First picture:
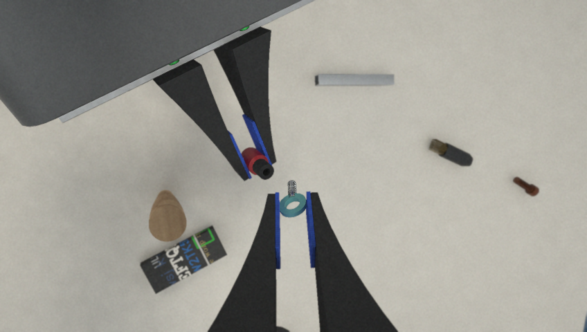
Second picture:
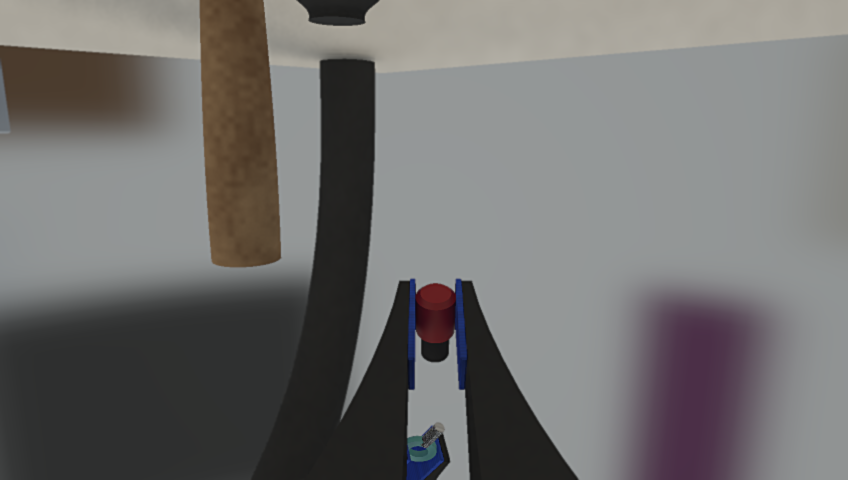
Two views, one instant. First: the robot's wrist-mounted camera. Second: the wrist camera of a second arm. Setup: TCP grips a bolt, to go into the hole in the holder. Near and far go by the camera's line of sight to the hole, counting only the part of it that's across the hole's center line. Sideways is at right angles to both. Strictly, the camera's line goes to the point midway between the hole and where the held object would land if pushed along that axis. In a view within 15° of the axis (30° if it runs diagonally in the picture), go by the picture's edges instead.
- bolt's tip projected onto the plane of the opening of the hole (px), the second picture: (441, 367)
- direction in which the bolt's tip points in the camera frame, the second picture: [0.49, -0.68, -0.54]
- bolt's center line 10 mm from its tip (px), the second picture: (425, 442)
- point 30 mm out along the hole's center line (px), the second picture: (433, 414)
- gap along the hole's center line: 28.4 mm
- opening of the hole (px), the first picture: (266, 172)
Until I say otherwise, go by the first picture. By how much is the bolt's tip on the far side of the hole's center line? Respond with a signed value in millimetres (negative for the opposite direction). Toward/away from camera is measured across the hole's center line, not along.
-5.3
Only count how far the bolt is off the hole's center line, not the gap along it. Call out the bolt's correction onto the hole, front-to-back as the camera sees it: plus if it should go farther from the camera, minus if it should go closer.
+5.3 mm
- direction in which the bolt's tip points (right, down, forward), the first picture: [-0.04, -0.62, 0.79]
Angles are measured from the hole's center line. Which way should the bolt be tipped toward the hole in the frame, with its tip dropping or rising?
dropping
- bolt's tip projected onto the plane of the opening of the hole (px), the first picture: (265, 160)
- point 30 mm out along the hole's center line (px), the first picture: (294, 197)
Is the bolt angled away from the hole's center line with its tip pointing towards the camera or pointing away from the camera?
away
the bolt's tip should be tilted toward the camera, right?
yes
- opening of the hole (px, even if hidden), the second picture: (434, 352)
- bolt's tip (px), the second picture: (439, 427)
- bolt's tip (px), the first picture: (291, 183)
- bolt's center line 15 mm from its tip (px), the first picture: (293, 206)
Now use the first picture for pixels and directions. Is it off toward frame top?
Yes
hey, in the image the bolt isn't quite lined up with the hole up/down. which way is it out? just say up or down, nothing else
up
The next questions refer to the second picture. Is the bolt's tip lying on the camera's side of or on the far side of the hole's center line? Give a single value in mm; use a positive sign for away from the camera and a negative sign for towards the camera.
-6.3
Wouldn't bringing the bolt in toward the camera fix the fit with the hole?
No
